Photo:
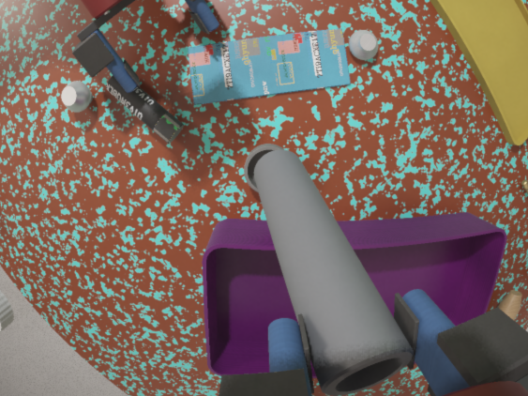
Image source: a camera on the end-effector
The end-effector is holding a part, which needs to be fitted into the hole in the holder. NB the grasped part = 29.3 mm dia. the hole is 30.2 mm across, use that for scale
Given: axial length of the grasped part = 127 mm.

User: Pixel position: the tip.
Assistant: [278, 171]

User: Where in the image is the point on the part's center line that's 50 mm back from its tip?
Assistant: [301, 225]

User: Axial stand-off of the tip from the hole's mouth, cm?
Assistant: Unclear when looking along the axis: about 2.50 to 4.80 cm. A look from the side would help.

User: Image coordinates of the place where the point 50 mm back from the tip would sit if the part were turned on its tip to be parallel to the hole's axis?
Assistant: [284, 194]

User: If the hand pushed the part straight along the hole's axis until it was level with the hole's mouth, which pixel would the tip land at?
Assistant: [275, 162]

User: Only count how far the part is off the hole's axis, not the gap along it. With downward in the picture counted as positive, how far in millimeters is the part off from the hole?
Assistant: -6.4 mm

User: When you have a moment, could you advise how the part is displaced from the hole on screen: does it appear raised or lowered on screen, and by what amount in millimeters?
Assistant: Raised, 6.4 mm

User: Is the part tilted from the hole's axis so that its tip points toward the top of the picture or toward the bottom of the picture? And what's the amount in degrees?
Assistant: Up, 18.8°

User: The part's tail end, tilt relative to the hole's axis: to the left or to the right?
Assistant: Right
